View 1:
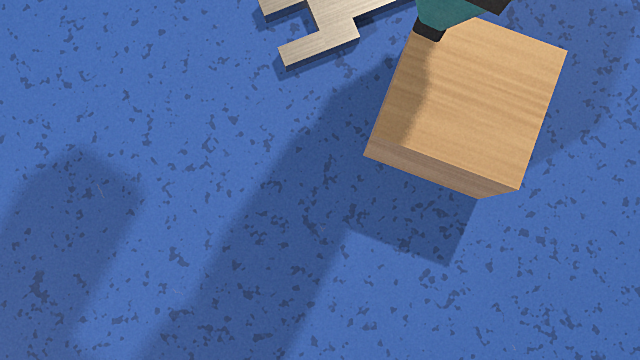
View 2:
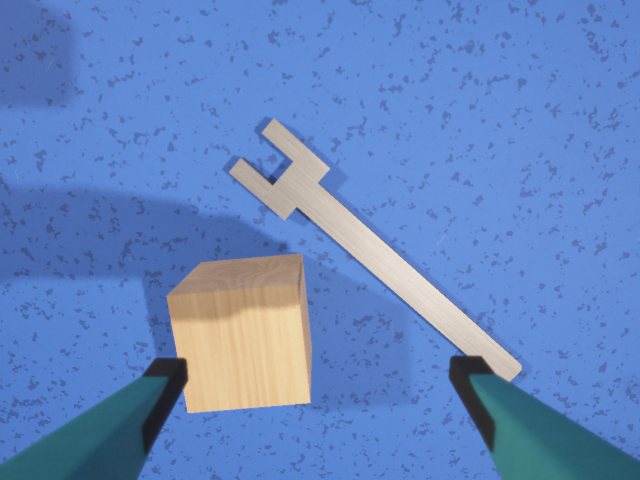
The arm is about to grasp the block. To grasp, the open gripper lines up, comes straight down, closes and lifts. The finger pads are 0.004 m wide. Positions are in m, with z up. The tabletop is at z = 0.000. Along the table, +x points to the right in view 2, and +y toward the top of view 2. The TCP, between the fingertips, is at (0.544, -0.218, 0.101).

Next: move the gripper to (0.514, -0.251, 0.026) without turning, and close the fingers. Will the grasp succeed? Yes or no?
Yes
